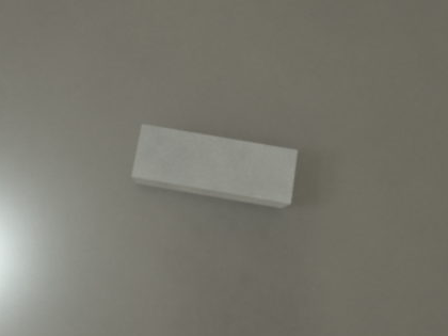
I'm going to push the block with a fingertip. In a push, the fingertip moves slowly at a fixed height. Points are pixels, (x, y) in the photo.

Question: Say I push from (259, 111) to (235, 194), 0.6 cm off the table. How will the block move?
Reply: It slides, and turns clockwise by about 50° (seen from above).
